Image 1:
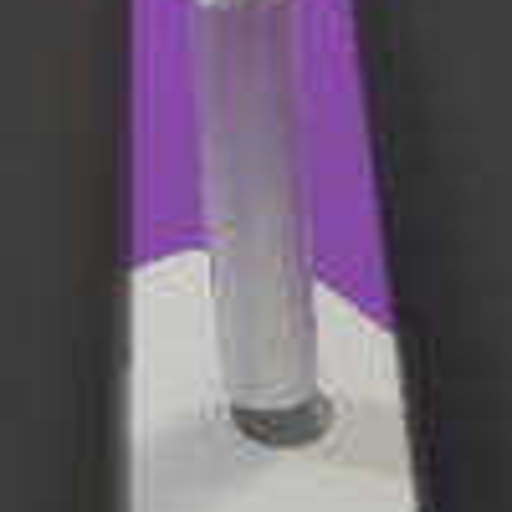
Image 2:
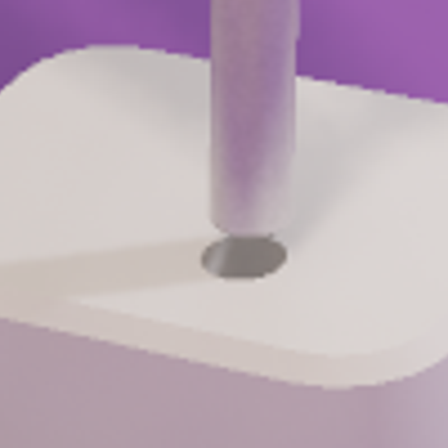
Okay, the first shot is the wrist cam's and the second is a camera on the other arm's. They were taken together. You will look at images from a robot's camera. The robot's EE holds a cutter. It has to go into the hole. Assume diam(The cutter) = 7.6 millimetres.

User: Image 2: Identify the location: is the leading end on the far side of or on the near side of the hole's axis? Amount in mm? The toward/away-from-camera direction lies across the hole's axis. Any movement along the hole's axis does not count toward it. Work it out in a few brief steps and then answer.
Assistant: Image 2: leading end at (250, 223), hole at (243, 257)
Image 1: leading end at (269, 384), hole at (282, 412)
Let g be the gap along the axis, d the offset away from image 2's camera, and s the offset to the right in image 2
s ≈ 0.8 mm
In image 2 it looks 2.9 mm out along the axis: 0.86 g + 0.5 d = 2.9
In image 1 it looks 2.0 mm out along the axis: 0.76 g - 0.6 d + 0.24 s = 2.0
Solving: g = 3.0 mm, d = 0.7 mm
Final answer: Far side, 0.7 mm
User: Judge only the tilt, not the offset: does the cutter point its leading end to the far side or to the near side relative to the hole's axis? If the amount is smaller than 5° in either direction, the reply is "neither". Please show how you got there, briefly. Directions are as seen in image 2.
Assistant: If it were straight, the cutter would be seen about 60° from end-on
It's seen about 62° from end-on
Its top leans 62 - 60 = 2° to the far side, so its leading end points to the near side
Final answer: neither
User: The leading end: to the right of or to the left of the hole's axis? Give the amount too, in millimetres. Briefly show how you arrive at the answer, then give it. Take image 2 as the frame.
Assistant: Leading end at (250, 223), hole at (243, 257)
Gap along the axis ≈ 2.9 mm
Pushed straight in, it lands at (252, 252)
Its miss has a component of 8.6 px right
Scale that way ≈ 11.23 px/mm
Offset = 8.6 / 11.23 = 0.8 mm
Final answer: Right, 0.8 mm
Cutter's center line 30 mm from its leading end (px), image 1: (245, 39)
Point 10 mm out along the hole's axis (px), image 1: (283, 303)
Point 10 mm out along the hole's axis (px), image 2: (239, 156)
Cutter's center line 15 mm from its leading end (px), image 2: (253, 68)
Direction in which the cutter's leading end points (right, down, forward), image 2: [-0.03, 0.97, 0.26]
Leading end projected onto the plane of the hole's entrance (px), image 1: (269, 415)
